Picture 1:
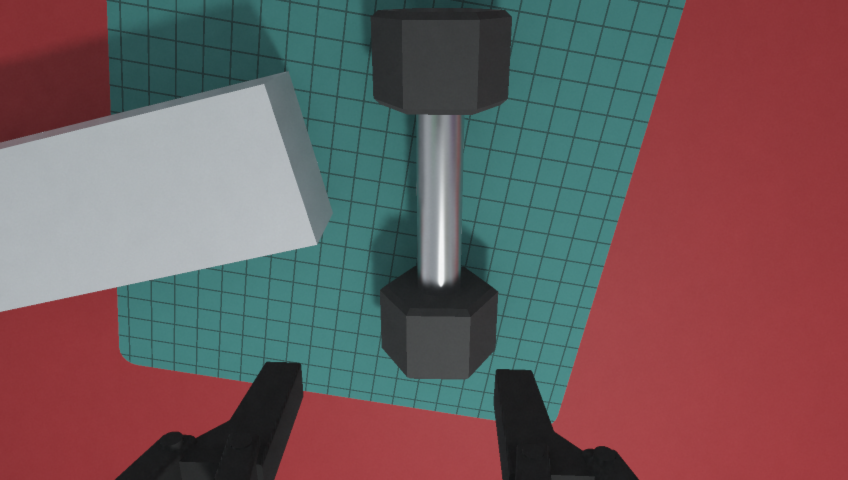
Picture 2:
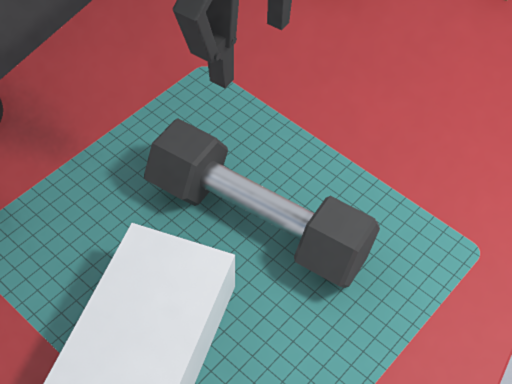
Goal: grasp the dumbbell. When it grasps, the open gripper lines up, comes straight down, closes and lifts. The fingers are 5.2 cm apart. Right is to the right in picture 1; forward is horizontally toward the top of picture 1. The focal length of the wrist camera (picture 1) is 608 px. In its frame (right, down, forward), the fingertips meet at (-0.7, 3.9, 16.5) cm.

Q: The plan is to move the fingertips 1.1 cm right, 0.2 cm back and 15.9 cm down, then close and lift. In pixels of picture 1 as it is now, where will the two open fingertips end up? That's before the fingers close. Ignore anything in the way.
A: (392, 199) and (493, 202)

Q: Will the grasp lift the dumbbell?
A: No.

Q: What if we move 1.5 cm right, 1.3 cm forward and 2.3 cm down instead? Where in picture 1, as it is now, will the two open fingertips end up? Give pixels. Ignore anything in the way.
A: (365, 298) and (541, 303)

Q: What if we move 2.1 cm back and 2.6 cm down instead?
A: (324, 387) and (485, 392)

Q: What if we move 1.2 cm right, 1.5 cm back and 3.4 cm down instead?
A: (363, 356) and (520, 361)

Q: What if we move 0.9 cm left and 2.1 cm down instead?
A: (288, 338) and (459, 343)

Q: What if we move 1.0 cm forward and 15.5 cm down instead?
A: (368, 178) and (472, 180)

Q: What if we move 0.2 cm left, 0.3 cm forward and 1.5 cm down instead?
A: (306, 342) and (484, 347)

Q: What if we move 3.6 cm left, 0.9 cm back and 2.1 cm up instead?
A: (142, 461) and (352, 468)

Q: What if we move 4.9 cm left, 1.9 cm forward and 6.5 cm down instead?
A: (202, 226) and (345, 230)
